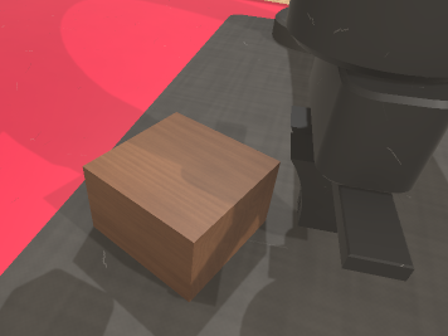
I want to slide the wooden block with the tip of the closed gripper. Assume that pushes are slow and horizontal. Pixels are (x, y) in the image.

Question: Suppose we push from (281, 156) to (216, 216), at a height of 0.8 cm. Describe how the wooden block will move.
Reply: It slides, and turns clockwise by about 25° (seen from above).
